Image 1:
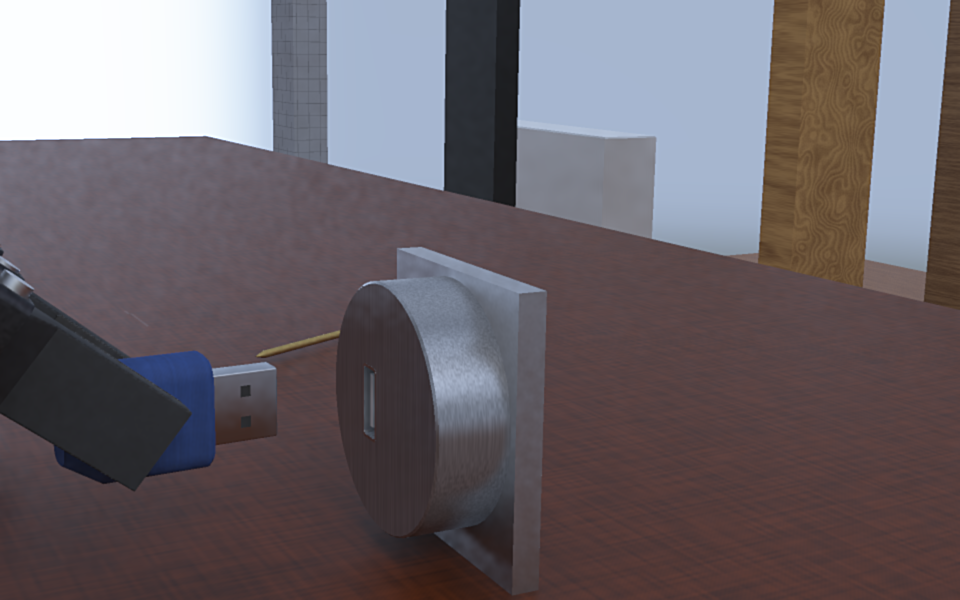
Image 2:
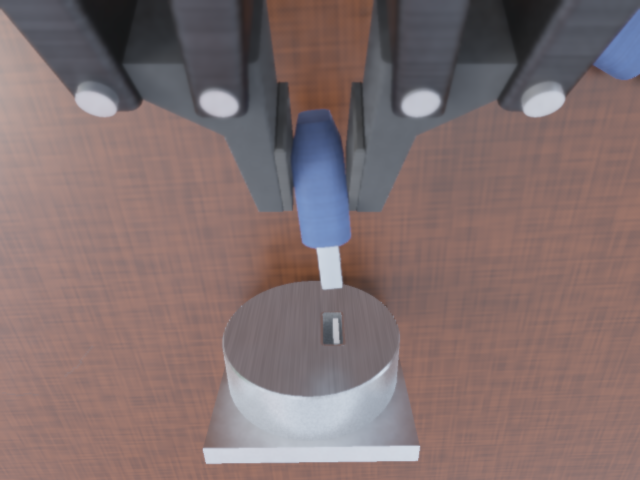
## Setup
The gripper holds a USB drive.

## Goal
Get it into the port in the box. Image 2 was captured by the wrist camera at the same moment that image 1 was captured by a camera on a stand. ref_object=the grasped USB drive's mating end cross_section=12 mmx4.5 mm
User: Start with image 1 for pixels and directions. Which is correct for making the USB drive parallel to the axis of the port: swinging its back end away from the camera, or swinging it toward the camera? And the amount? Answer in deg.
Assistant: away, 5°
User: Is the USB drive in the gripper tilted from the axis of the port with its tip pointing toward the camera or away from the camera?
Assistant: away
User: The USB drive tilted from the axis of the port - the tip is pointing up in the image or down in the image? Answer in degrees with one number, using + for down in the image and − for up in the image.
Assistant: -1
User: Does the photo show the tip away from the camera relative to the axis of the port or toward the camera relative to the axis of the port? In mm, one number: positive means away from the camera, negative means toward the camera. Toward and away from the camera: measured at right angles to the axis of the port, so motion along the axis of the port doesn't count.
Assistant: -0.9
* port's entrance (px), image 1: (369, 402)
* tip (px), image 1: (272, 398)
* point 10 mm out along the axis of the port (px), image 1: (316, 409)
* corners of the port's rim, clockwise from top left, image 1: (364, 365), (374, 371), (374, 440), (364, 432)
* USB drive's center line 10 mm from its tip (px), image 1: (216, 406)
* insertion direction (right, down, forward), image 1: [0.89, -0.08, 0.45]
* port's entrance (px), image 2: (332, 327)
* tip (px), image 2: (331, 274)
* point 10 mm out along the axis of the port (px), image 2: (332, 295)
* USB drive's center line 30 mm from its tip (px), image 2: (316, 145)
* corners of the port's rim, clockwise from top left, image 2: (322, 312), (341, 312), (343, 344), (323, 344)
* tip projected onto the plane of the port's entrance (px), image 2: (332, 335)
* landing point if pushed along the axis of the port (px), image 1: (369, 387)
